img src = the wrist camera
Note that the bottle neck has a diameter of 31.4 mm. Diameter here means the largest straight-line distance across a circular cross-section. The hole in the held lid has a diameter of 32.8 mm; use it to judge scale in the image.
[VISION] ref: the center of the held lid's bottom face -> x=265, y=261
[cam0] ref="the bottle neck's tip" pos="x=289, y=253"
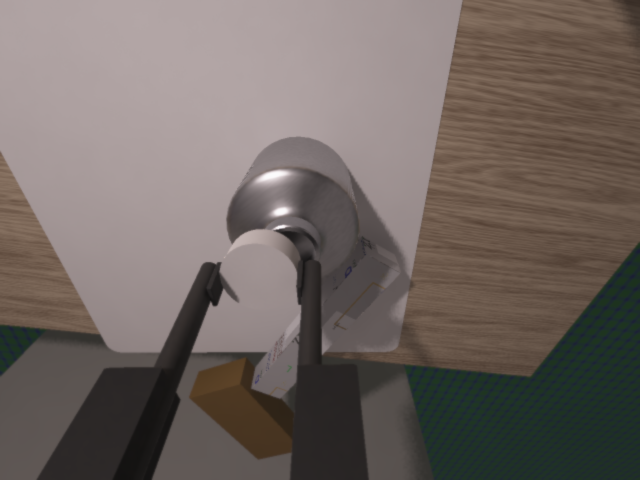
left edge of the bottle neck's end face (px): x=260, y=247
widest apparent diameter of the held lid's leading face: 72 px
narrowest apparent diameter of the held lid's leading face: 61 px
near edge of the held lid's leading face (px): x=271, y=230
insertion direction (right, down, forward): [0.00, -0.52, 0.85]
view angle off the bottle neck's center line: 34.4 degrees
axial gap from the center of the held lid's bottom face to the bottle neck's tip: 4 mm
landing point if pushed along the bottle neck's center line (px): x=266, y=257
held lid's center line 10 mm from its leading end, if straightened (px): x=261, y=274
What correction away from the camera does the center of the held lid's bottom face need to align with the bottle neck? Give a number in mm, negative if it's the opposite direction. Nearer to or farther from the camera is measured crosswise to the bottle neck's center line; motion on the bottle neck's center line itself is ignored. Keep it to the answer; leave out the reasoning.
-5
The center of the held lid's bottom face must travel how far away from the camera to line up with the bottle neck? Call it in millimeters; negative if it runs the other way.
-5
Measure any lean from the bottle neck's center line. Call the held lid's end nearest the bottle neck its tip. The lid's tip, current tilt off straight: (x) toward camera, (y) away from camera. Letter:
y
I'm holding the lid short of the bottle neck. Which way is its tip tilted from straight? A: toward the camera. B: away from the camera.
B
